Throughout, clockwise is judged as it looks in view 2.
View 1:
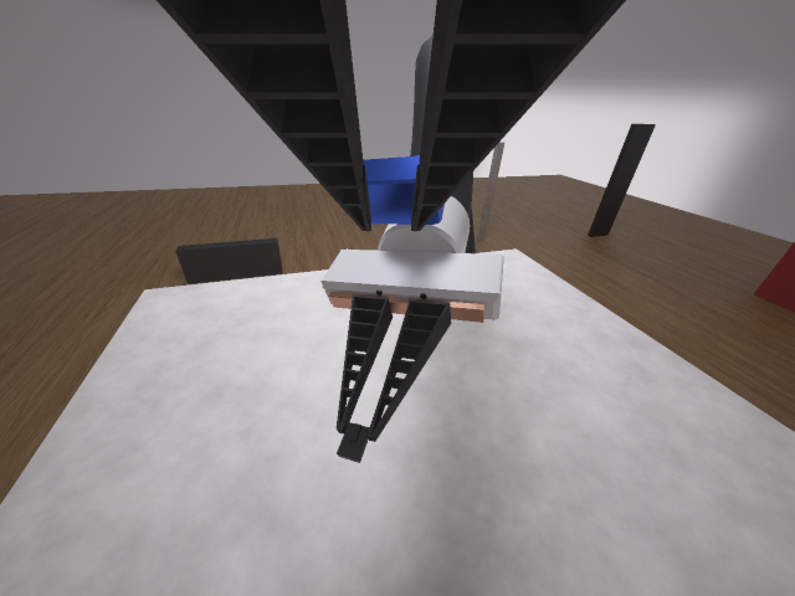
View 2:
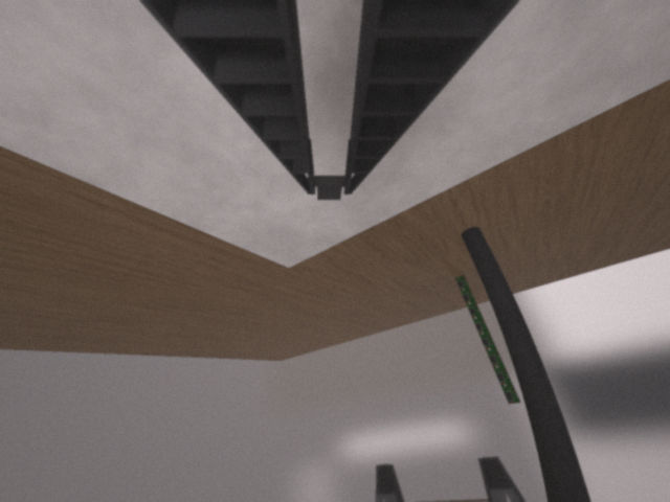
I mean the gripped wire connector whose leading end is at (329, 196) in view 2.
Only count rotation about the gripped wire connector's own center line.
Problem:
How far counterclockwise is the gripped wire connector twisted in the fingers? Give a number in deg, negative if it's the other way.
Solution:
0
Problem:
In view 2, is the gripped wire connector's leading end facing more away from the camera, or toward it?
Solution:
Away
